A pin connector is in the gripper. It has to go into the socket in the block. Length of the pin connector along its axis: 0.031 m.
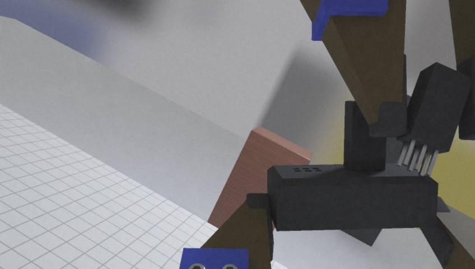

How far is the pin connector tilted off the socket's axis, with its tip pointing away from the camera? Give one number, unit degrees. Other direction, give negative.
-24
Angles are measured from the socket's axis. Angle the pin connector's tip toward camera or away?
away
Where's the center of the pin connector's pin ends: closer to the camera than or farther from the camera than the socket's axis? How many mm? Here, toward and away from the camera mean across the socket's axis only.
14 mm closer
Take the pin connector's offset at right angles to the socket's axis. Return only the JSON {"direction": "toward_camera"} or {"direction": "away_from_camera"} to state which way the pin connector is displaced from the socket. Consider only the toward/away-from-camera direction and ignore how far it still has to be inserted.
{"direction": "toward_camera"}
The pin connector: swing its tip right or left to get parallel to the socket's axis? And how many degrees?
18° right
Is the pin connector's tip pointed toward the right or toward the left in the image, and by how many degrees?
Toward the left, 18°
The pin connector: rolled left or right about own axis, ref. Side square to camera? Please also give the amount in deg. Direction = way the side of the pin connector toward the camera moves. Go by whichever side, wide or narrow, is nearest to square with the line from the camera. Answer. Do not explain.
26° right
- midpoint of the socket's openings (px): (307, 169)
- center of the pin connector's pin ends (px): (412, 170)
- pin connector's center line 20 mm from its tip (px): (435, 106)
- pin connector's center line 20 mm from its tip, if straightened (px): (416, 97)
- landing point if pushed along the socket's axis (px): (412, 185)
